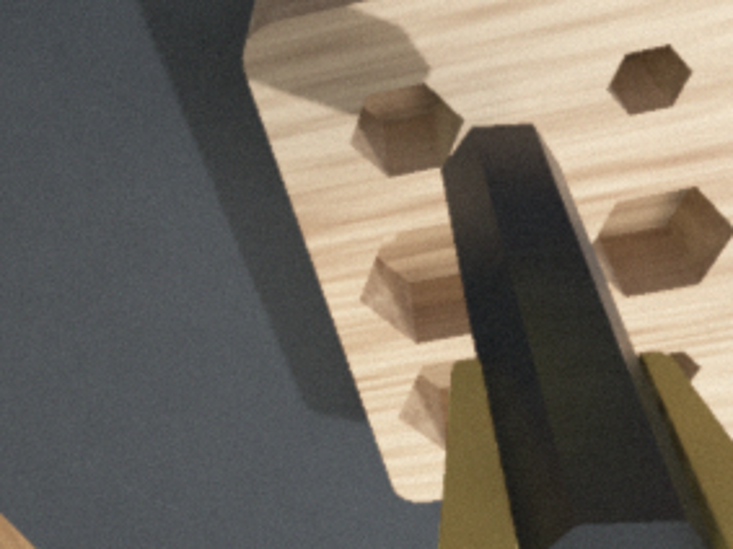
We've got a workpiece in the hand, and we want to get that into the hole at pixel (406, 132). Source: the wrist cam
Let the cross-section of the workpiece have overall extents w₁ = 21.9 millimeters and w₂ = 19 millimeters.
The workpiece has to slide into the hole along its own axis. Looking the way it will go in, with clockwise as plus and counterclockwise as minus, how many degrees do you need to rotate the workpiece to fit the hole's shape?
-11°
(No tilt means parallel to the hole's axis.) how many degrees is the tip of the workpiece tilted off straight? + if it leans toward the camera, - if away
+2°
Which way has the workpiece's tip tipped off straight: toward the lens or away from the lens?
Toward the lens, by 2°.
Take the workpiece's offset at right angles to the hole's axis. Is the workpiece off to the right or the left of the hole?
It's off to the right.
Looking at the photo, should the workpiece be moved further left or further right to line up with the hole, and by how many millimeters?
Further left, 16 mm
